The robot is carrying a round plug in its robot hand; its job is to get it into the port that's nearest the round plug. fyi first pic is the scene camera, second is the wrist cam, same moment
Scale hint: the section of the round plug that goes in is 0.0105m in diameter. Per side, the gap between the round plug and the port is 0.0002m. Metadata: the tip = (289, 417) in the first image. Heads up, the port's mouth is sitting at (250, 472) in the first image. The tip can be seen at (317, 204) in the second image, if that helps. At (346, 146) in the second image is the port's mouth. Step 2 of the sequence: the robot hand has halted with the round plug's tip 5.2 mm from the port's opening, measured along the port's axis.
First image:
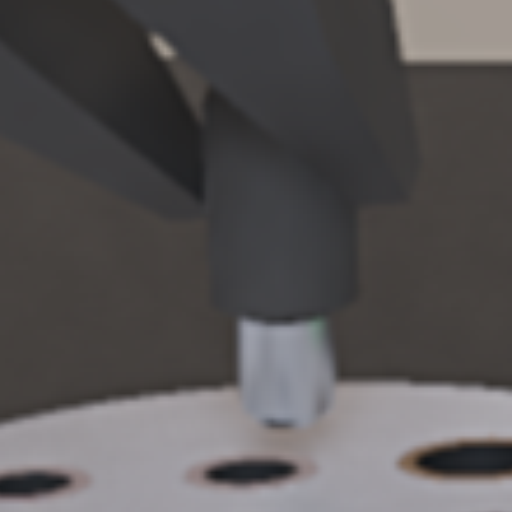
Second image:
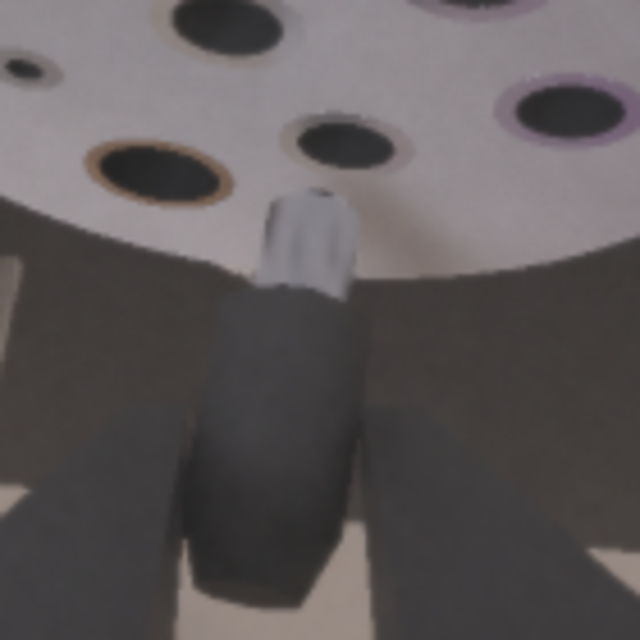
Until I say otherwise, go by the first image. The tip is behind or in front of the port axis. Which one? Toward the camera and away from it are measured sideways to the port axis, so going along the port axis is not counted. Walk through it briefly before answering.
The first image: tip at (289, 417), port at (250, 472)
The second image: tip at (317, 204), port at (346, 146)
Let g be the gap along the axis, d the offset away from the first image's camera, and s the offset to the right in the first image
s ≈ 4.5 mm
In the first image it looks 5.7 mm out along the axis: 0.96 g + 0.27 d = 5.7
In the second image it looks -2.5 mm across the axis (right is positive): 0.51 d - 0.86 s = -2.5
Solving: g = 5.2 mm, d = 2.7 mm
=> Behind
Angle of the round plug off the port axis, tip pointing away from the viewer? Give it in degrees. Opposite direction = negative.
4
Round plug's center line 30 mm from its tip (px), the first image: (279, 154)
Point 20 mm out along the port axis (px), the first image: (241, 295)
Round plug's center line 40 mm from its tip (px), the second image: (252, 567)
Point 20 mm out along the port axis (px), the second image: (327, 318)
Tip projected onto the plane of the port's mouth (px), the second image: (322, 163)
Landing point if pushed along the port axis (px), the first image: (291, 462)
